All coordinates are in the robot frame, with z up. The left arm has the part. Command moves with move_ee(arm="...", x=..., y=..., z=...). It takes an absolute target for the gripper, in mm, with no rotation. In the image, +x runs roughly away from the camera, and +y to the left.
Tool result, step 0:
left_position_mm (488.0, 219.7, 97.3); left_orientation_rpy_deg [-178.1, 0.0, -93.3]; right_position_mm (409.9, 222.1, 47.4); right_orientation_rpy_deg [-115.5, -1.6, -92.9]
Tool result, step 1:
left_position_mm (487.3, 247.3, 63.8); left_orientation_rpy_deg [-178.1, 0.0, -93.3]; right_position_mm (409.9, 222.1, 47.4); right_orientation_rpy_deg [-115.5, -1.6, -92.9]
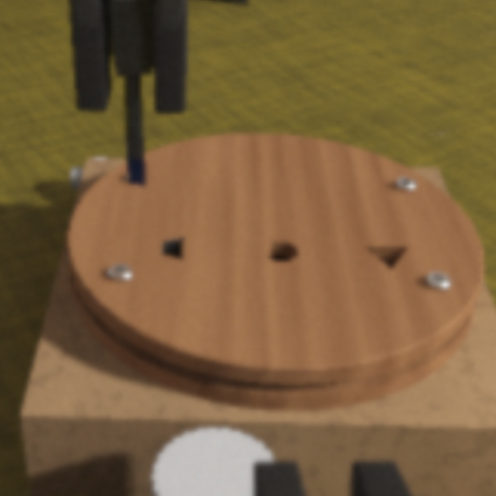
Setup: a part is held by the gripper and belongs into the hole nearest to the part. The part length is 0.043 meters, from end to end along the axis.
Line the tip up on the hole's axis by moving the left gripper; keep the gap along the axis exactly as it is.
move_ee(arm="left", x=486.4, y=240.2, z=63.8)
